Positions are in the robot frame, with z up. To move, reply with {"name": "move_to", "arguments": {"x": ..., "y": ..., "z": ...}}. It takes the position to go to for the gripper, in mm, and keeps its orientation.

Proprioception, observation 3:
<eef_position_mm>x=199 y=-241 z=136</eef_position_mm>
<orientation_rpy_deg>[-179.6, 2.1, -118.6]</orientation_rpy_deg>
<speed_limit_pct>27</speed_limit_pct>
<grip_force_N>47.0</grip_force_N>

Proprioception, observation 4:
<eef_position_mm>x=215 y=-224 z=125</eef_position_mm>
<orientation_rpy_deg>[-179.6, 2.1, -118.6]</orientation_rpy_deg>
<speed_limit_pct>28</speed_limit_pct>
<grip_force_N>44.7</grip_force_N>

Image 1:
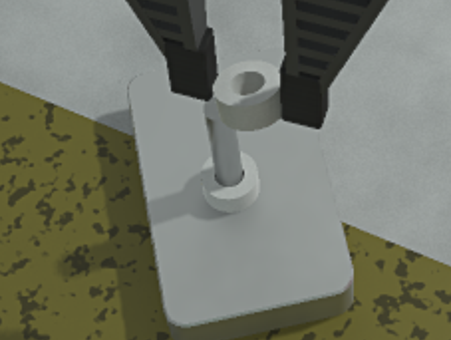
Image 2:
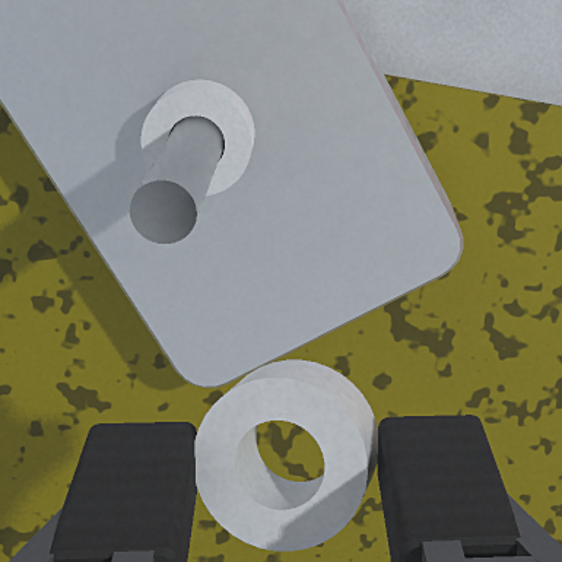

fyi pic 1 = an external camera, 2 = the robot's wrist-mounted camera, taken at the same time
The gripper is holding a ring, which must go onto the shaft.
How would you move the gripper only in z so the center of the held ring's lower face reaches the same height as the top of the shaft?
{"name": "move_to", "arguments": {"x": 215, "y": -224, "z": 95}}
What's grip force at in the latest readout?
44.7 N
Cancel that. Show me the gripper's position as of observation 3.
x=199 y=-241 z=136
